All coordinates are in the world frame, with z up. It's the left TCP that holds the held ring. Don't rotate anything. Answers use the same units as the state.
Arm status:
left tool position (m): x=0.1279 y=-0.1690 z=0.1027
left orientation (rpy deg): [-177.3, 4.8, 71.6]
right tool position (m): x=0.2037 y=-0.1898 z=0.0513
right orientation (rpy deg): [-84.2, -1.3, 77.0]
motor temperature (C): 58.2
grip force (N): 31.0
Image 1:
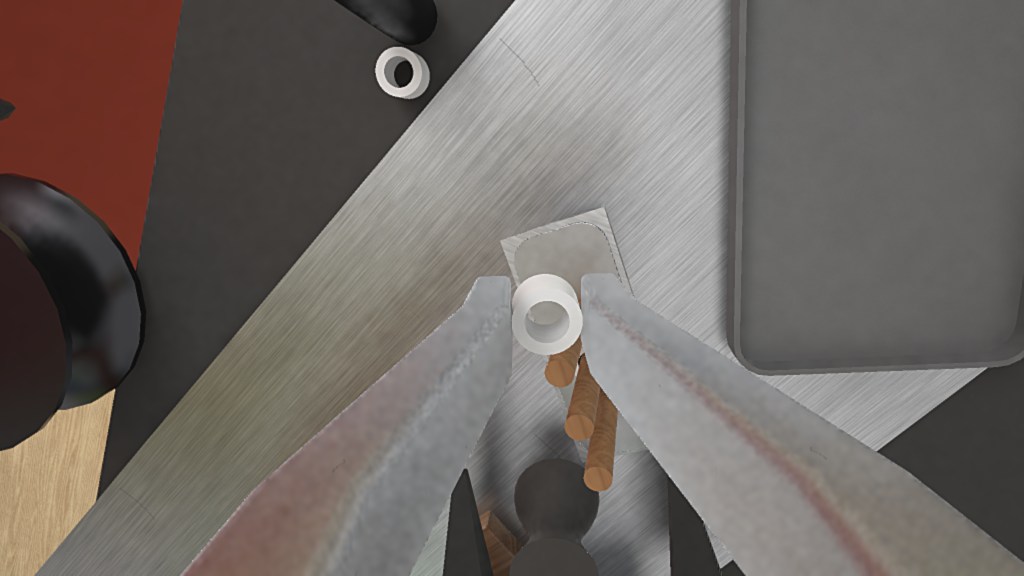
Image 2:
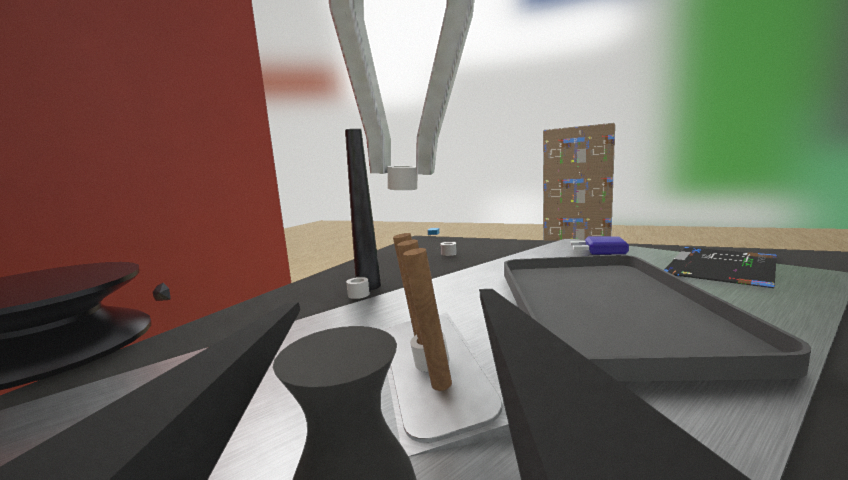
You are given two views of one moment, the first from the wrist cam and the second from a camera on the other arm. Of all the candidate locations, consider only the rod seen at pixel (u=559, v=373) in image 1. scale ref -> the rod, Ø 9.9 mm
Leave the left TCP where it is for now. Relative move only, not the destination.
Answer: x=0.0000 y=0.0000 z=0.0000
